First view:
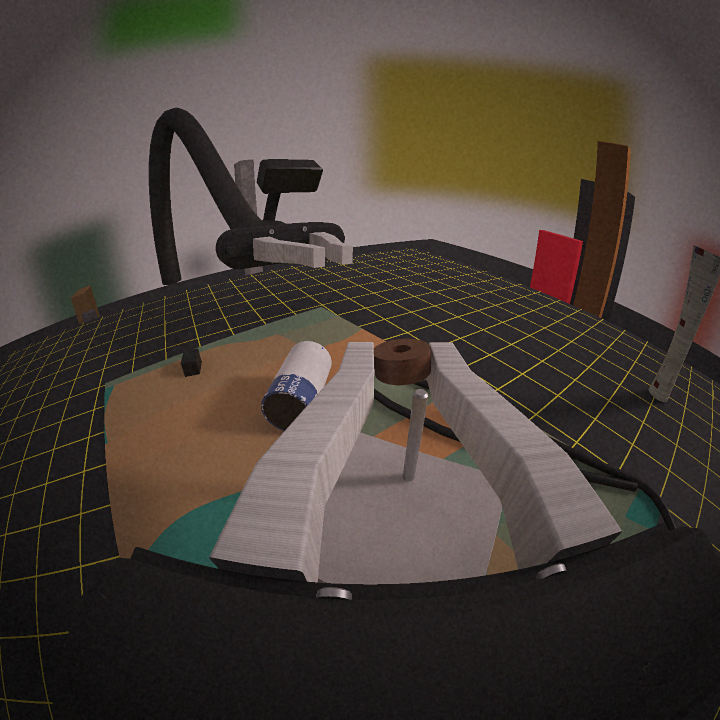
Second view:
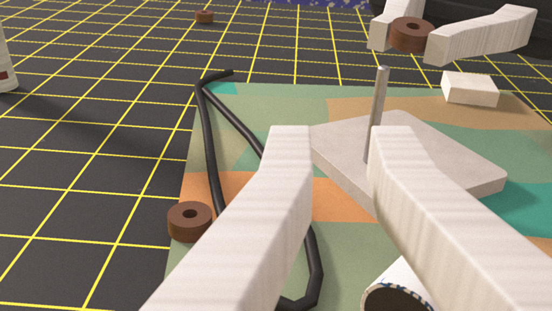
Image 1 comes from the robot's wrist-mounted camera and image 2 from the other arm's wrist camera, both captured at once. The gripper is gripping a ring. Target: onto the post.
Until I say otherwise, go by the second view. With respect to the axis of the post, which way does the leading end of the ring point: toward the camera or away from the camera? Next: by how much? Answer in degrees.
away, 11°
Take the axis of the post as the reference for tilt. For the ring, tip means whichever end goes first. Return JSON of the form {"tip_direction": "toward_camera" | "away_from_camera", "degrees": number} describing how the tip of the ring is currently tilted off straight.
{"tip_direction": "away_from_camera", "degrees": 11}
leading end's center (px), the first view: [403, 372]
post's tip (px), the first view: [420, 392]
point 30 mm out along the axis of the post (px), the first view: [428, 323]
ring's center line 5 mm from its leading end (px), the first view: [401, 359]
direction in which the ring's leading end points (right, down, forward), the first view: [0.14, 0.91, 0.38]
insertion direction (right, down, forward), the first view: [0.01, 0.85, 0.53]
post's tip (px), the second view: [384, 66]
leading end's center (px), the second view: [408, 43]
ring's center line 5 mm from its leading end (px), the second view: [411, 34]
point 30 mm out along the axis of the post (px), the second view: [394, 5]
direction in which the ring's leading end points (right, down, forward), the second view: [-0.07, 0.75, 0.66]
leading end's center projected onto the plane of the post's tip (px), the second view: [403, 68]
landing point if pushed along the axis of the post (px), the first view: [400, 399]
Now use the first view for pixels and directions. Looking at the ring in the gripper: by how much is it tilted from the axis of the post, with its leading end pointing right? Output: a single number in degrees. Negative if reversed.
9
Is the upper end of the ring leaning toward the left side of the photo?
Yes
